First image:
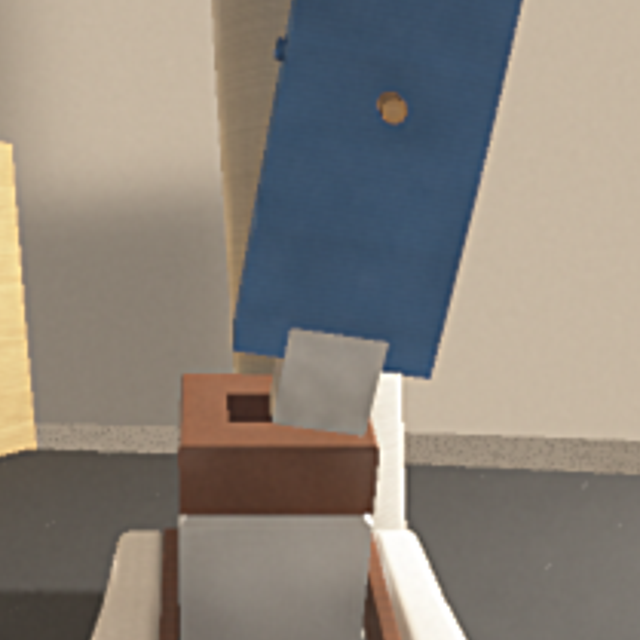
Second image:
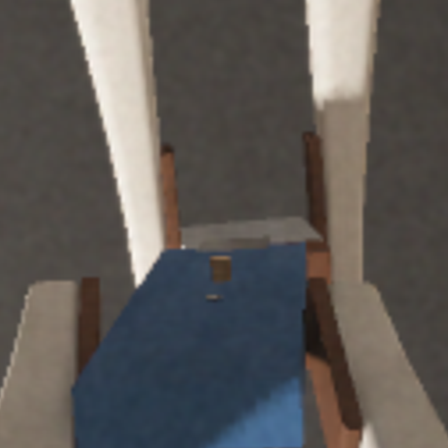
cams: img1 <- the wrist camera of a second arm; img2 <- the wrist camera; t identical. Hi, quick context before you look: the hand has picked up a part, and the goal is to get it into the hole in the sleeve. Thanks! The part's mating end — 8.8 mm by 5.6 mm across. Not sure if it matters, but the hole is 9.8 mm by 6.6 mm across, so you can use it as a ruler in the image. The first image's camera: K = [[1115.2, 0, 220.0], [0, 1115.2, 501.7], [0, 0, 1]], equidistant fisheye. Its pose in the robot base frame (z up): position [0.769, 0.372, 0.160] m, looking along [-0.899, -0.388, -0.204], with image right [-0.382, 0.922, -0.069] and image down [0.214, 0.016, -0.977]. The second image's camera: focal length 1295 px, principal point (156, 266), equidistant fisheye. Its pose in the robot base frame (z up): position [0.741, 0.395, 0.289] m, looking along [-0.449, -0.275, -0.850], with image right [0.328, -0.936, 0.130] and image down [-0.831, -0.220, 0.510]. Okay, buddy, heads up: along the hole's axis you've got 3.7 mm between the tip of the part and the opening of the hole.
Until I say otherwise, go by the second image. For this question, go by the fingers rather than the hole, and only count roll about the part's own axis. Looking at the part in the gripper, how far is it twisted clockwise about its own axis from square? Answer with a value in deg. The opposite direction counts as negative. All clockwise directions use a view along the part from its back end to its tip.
-4

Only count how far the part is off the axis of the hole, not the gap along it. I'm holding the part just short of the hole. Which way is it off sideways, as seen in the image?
Left.

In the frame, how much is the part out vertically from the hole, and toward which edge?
8.3 mm, toward the top edge

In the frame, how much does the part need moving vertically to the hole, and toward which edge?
8.3 mm, toward the bottom edge

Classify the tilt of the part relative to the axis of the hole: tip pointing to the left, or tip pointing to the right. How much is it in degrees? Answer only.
8° right

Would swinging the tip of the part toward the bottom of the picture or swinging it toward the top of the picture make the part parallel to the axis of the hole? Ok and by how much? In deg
1° up

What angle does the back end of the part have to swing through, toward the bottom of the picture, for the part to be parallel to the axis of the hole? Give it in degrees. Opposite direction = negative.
1

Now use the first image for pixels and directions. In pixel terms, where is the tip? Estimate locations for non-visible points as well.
(316, 415)

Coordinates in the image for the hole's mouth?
(275, 407)

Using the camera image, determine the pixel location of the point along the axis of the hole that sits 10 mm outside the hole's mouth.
(278, 317)

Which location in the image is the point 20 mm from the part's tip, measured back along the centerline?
(359, 217)

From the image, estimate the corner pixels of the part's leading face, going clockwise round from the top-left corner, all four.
(271, 396), (356, 408), (362, 436), (273, 423)

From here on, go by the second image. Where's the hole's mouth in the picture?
(264, 314)

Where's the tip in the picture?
(237, 259)

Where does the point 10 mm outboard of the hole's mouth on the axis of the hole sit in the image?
(272, 331)

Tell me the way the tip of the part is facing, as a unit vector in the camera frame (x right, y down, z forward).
[0.11, -0.16, 0.98]

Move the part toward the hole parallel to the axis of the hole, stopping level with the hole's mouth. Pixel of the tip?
(235, 254)

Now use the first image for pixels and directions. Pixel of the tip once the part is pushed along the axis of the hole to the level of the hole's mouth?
(314, 449)

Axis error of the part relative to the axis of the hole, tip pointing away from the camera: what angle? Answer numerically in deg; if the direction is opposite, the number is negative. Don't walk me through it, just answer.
1
